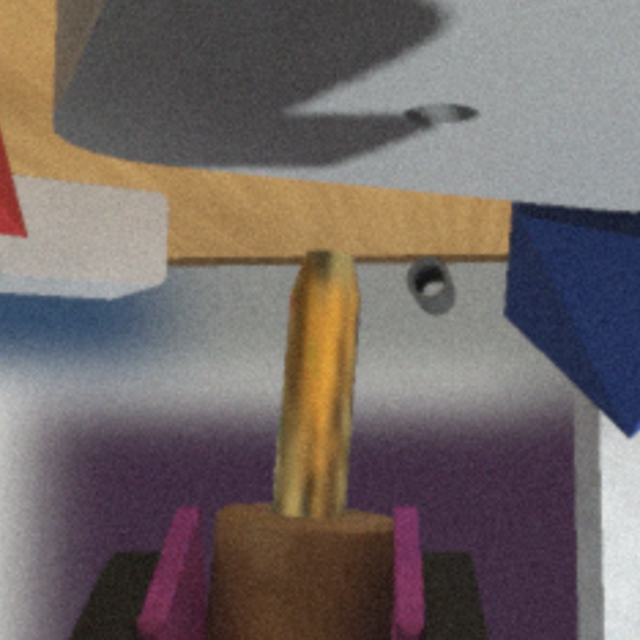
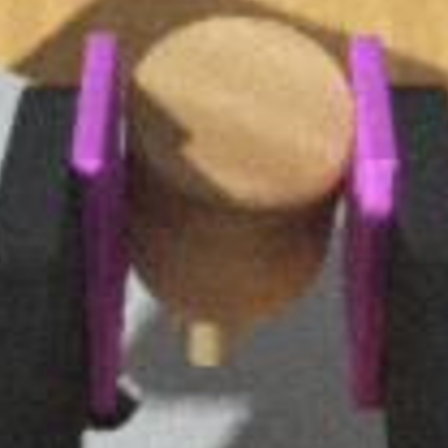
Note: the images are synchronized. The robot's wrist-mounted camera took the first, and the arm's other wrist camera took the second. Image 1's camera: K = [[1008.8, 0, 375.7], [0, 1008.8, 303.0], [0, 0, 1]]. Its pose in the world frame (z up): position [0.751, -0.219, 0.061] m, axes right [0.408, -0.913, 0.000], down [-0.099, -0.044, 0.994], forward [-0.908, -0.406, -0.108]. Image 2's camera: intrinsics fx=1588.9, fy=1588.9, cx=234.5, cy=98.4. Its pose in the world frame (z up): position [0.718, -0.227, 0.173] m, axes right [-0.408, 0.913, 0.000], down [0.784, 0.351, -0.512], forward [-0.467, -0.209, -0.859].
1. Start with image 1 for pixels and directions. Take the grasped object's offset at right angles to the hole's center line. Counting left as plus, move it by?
-9.4 mm
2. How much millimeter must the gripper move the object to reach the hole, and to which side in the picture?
9.4 mm to the right
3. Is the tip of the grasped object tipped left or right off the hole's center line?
Right
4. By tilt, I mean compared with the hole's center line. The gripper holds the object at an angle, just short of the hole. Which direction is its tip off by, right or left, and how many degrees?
Right, 4 degrees
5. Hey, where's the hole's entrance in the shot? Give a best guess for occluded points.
(440, 115)
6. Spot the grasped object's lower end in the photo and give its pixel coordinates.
(329, 254)
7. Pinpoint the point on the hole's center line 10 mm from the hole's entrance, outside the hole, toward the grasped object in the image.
(441, 232)
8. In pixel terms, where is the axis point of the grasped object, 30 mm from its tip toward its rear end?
(299, 621)
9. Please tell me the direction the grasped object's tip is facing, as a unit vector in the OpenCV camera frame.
[0.07, -0.99, 0.11]
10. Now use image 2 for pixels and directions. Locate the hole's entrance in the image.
(105, 397)
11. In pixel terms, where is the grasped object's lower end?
(207, 344)
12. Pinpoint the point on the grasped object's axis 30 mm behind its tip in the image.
(233, 178)
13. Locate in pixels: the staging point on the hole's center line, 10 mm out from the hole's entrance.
(97, 356)
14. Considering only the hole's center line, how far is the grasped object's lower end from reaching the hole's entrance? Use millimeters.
11.8 mm
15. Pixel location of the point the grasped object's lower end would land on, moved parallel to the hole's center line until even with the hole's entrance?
(209, 394)
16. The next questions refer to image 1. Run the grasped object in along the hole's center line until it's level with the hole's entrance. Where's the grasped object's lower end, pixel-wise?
(329, 116)
